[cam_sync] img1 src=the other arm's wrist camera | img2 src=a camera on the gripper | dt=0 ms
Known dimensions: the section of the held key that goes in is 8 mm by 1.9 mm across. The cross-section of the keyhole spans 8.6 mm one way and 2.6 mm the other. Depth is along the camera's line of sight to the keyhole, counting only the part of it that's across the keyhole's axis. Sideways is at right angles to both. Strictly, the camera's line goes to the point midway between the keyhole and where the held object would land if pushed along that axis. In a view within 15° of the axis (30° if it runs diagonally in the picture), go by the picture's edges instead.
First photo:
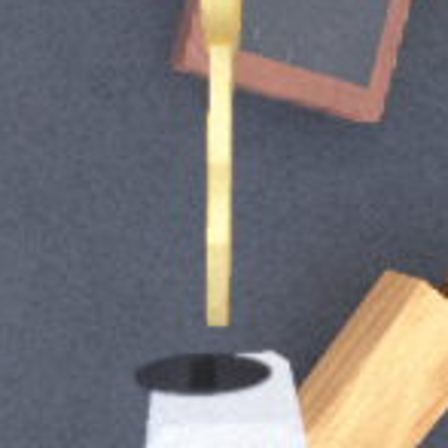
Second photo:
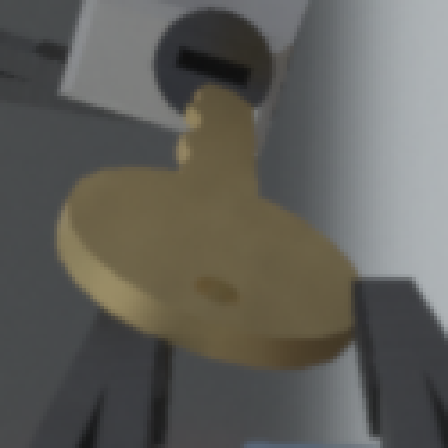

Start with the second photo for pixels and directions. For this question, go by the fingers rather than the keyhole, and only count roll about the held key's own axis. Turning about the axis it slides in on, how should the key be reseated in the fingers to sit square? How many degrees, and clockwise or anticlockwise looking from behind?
21 degrees anticlockwise
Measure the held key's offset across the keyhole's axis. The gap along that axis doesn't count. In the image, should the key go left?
Yes
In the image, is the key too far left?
No
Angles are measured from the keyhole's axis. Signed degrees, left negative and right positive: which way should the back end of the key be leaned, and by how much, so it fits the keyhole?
-8°
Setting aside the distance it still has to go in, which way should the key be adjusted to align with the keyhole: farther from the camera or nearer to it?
Nearer
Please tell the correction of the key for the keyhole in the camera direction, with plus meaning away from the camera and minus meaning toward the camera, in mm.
-1.3 mm
